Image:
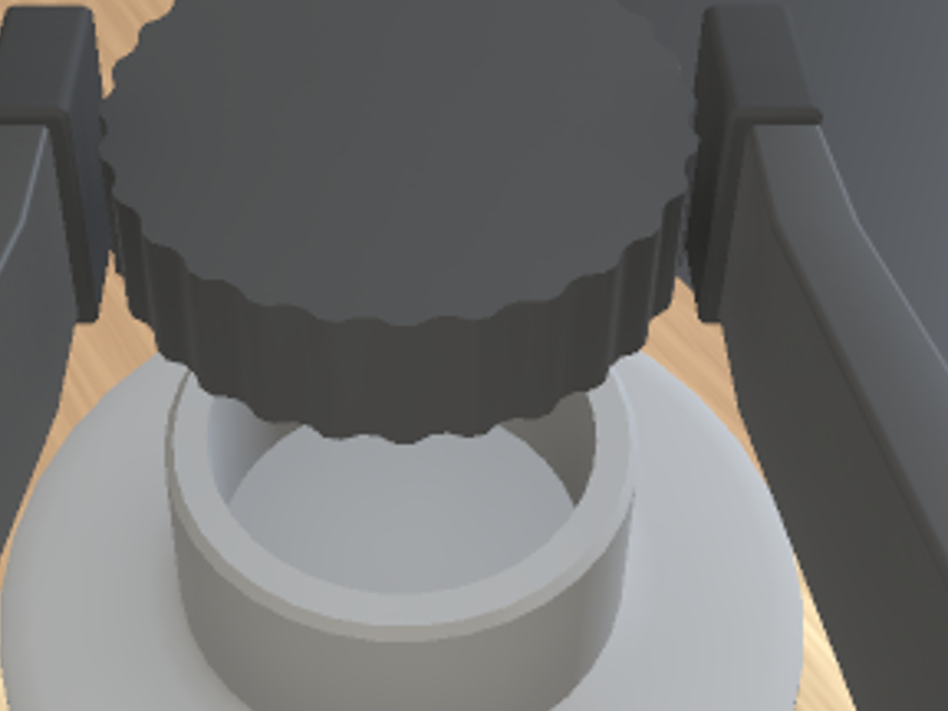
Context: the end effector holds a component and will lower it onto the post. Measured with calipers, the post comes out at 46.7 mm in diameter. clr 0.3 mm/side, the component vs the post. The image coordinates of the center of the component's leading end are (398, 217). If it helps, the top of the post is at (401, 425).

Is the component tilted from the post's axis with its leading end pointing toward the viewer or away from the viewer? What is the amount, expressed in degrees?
0°
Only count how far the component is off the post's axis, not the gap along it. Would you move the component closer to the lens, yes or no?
Yes
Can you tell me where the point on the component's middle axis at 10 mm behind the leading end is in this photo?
(398, 135)
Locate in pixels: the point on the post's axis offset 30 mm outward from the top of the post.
(401, 201)
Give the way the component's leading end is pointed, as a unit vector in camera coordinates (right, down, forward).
[0.00, 0.80, 0.59]
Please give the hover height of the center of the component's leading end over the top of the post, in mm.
24 mm
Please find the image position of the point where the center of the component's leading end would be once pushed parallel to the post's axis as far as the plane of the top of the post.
(398, 389)
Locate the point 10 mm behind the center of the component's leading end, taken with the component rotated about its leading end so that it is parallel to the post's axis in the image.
(398, 135)
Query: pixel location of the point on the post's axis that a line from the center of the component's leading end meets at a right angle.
(401, 252)
